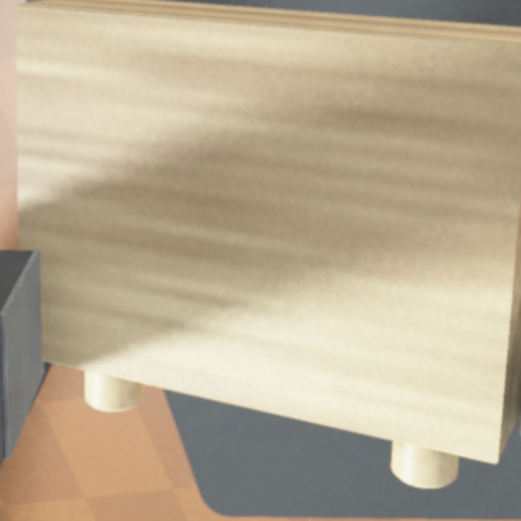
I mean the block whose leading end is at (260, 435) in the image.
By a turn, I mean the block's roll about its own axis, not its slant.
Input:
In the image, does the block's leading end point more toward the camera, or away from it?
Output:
Away

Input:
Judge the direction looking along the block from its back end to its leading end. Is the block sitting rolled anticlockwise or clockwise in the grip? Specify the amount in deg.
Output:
Clockwise, 23°

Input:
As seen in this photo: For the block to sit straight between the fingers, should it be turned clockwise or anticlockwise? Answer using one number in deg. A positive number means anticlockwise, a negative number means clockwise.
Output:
23

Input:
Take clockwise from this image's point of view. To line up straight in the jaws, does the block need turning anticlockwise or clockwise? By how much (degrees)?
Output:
Anticlockwise, 23°
